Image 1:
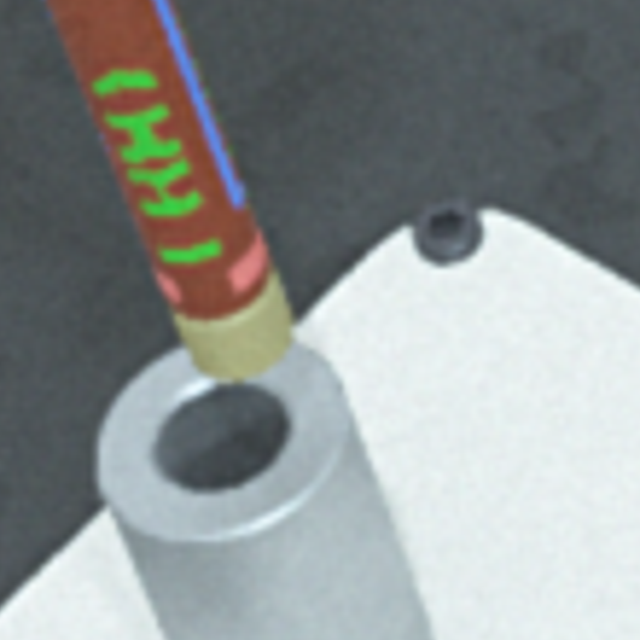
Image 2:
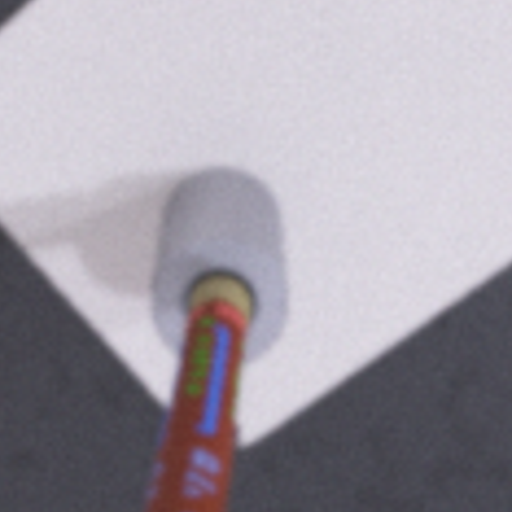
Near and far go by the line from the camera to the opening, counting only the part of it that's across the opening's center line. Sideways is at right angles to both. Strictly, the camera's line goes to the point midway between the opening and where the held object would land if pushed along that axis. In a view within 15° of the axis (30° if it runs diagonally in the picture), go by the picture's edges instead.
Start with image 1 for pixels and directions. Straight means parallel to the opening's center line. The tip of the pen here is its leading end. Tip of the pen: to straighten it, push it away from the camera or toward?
Away
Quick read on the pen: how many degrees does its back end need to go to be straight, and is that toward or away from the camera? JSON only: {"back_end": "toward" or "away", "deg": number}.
{"back_end": "toward", "deg": 3.4}
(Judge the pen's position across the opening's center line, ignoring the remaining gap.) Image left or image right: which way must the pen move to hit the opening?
Image left
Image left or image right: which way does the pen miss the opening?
Image right
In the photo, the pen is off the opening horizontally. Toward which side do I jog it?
The left side
